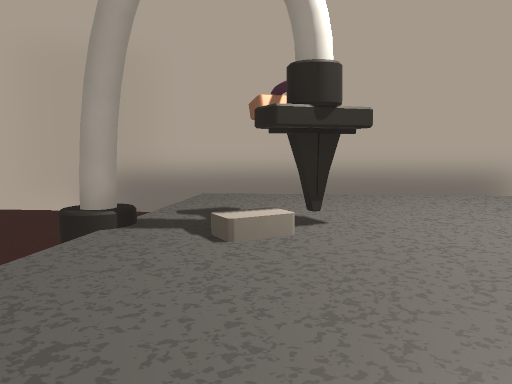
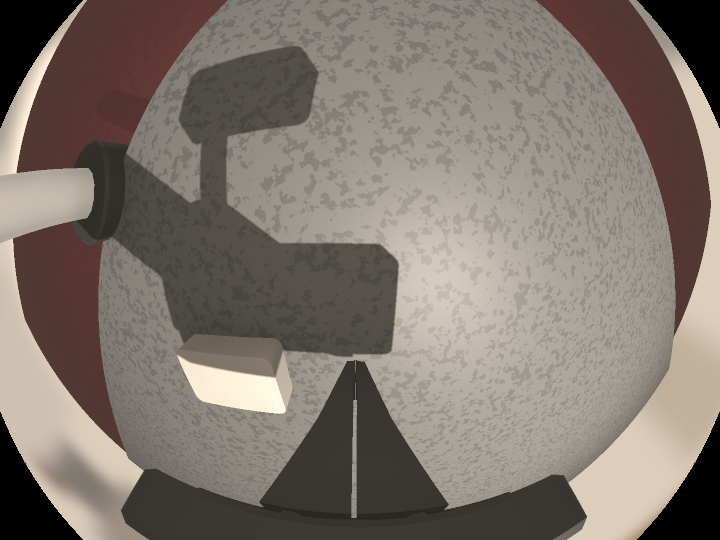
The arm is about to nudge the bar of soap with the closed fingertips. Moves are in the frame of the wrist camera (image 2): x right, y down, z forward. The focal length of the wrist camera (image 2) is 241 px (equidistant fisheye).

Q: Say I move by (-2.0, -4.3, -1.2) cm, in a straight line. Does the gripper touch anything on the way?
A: No.

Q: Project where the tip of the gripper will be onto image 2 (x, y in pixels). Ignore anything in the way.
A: (317, 300)

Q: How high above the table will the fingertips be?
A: 1.7 cm
